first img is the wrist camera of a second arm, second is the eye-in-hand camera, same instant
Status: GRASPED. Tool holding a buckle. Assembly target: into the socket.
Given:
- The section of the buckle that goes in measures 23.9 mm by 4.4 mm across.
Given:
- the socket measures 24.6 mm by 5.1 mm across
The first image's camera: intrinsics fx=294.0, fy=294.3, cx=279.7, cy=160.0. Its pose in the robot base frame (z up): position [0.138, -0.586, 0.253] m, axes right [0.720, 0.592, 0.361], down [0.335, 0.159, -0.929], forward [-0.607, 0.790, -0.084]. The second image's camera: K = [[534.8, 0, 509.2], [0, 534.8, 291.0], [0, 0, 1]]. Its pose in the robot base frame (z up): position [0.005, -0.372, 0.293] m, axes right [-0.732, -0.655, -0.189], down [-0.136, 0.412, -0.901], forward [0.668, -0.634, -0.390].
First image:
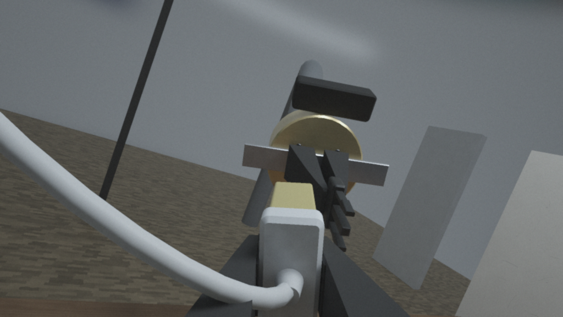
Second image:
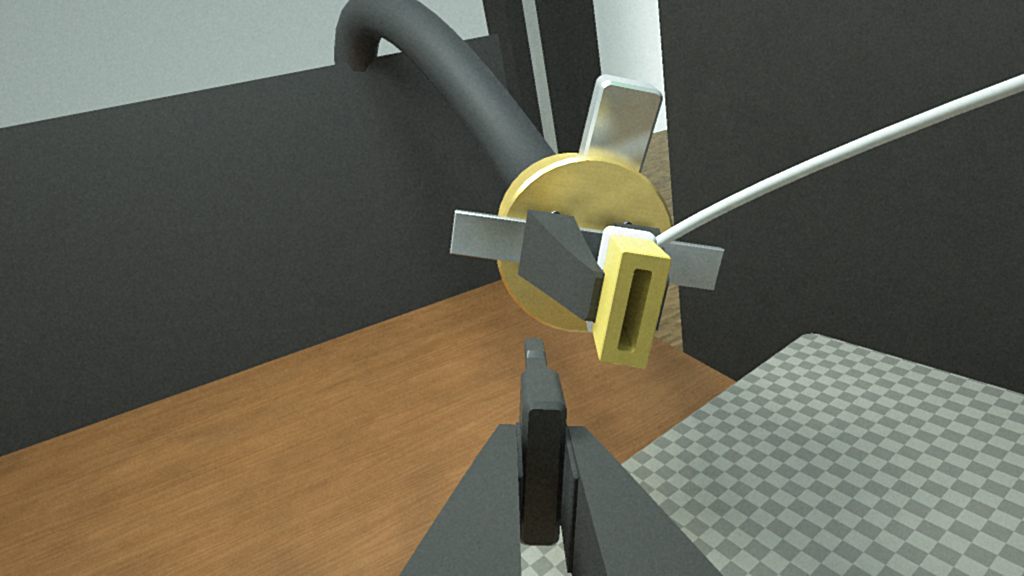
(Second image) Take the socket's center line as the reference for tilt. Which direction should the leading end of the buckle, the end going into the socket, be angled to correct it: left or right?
right
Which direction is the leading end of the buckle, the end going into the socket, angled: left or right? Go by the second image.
left
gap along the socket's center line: 24.6 mm
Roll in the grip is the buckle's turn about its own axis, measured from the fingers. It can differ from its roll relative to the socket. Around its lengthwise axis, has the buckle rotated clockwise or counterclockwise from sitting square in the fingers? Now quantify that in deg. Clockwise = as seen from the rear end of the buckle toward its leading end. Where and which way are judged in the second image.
0°
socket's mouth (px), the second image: (634, 311)
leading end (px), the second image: (531, 379)
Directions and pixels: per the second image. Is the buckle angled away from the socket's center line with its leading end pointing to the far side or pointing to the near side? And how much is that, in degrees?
1° to the far side
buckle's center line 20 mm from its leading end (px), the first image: (337, 213)
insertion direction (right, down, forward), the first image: [-0.06, 0.23, -0.97]
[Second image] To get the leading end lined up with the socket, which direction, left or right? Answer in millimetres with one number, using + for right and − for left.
29.7
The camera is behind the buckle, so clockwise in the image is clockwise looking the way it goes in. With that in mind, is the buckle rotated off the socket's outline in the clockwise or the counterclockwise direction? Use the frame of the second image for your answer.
It's rotated off in the counterclockwise direction.
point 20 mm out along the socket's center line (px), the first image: (292, 204)
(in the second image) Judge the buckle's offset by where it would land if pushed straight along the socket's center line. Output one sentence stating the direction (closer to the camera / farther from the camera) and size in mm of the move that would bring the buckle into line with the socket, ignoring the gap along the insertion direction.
Move it 4.5 mm closer to the camera.
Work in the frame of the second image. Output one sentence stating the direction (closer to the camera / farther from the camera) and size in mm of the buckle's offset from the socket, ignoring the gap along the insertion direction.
The buckle is 4.5 mm farther from the camera.
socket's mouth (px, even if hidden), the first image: (291, 223)
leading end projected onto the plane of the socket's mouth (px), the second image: (534, 343)
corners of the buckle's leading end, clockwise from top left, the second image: (524, 337), (542, 338), (538, 419), (521, 419)
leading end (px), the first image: (345, 232)
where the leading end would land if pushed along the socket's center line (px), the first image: (355, 260)
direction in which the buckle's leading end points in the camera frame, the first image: [0.01, 0.27, -0.96]
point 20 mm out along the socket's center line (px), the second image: (646, 335)
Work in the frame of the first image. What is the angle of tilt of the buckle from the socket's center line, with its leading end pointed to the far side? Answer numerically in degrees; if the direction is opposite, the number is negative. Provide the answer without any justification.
3
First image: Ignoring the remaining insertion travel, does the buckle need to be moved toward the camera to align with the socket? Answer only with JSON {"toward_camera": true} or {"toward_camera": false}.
{"toward_camera": true}
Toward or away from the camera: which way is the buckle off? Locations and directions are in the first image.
Away from the camera
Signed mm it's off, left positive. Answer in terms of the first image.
-22.3 mm
